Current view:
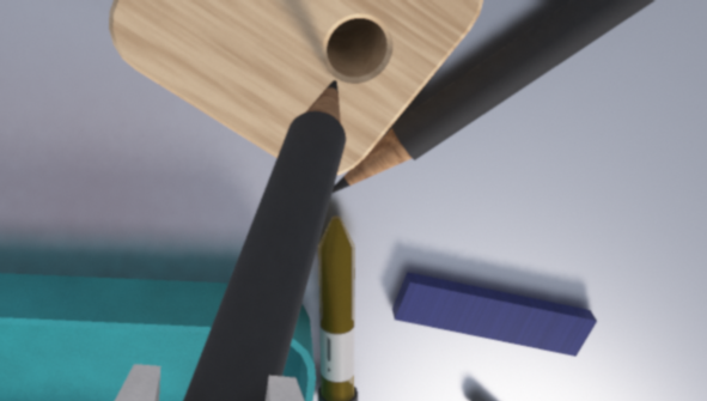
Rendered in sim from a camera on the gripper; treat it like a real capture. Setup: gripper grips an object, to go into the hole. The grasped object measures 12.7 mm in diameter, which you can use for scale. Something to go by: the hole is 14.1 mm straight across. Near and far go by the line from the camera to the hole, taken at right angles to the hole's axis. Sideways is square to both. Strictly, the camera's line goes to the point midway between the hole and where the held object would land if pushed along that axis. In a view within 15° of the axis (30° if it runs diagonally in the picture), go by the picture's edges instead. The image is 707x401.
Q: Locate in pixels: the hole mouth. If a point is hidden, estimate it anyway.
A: (357, 49)
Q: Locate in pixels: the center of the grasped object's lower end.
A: (334, 82)
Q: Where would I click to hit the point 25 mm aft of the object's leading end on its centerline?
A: (317, 134)
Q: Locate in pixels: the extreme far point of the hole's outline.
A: (365, 77)
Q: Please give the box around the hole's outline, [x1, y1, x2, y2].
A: [327, 19, 387, 78]
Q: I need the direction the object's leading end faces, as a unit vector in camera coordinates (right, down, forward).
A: [0.27, -0.63, 0.73]
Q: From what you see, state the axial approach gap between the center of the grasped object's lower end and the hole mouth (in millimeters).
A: 1.2 mm
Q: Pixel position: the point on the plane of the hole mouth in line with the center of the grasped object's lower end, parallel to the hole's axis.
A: (334, 80)
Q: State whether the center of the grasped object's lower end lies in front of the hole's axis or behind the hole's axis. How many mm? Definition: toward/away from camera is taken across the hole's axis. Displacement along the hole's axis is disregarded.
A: Behind, 5.4 mm
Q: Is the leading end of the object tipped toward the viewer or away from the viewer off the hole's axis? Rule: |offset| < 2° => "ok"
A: Toward
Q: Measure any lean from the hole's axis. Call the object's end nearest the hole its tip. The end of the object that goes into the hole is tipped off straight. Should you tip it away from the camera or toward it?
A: away
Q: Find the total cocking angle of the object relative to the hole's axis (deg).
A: 14.5°
